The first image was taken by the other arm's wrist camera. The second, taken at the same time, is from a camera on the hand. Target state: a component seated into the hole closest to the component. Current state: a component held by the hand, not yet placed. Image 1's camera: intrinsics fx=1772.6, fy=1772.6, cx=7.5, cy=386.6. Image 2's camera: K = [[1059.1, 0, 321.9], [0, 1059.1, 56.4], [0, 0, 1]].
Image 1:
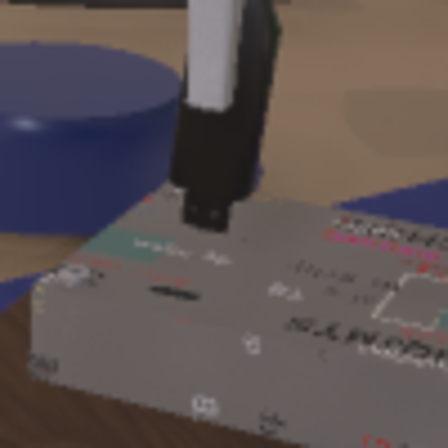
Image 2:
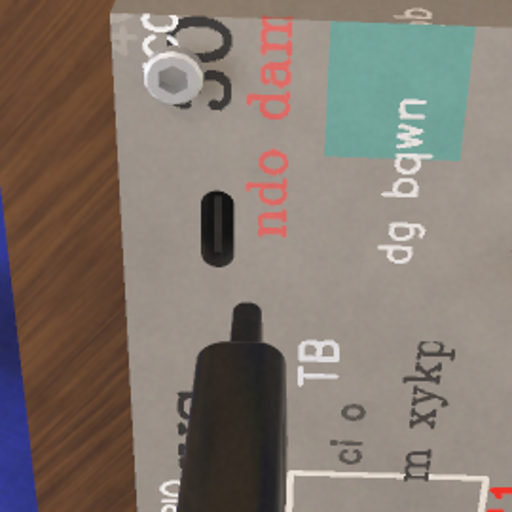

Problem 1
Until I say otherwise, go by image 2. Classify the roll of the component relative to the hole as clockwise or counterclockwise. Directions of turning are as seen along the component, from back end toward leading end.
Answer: counterclockwise
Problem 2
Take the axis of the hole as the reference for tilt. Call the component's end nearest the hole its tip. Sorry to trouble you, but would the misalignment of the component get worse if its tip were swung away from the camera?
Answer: No
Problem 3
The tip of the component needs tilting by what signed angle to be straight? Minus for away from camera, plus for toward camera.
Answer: -4°
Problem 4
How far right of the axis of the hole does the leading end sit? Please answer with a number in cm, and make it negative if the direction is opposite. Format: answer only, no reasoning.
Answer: 0.4
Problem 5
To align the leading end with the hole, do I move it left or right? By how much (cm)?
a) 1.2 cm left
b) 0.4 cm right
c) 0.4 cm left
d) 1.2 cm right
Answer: c
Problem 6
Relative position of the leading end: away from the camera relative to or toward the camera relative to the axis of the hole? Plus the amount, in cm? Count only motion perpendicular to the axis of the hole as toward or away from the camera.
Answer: 0.3 cm away
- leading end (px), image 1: (203, 227)
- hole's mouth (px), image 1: (174, 292)
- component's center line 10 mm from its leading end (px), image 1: (212, 171)
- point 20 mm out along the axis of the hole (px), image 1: (183, 181)
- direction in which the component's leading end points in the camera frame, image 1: [-0.10, 0.88, 0.47]
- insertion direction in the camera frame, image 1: [-0.03, 0.89, 0.45]
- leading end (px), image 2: (248, 334)
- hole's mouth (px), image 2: (217, 229)
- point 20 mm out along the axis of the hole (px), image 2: (195, 380)
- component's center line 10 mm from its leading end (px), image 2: (241, 428)
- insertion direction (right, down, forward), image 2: [0.00, -0.45, 0.89]
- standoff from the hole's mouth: 1.1 cm
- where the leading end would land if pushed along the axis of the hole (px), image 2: (255, 255)
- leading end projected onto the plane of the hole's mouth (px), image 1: (198, 288)
